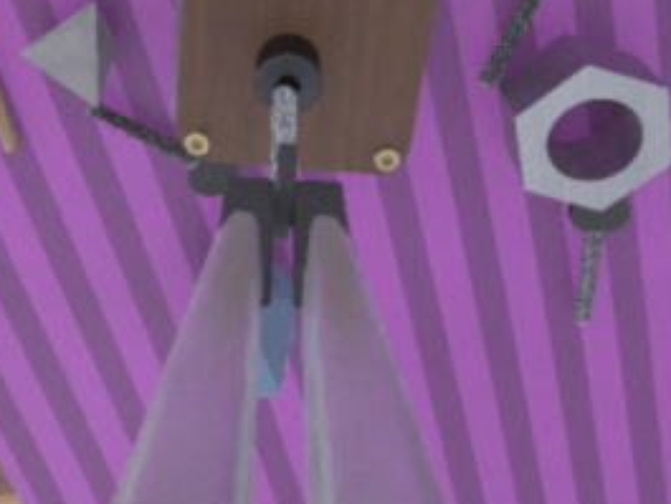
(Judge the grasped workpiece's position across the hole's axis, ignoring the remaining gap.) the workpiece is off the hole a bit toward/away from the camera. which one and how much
away, 2.1 mm
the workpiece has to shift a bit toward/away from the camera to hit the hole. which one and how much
toward, 2.1 mm
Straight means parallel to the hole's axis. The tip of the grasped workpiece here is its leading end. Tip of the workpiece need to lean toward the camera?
Yes
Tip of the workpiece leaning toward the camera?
No
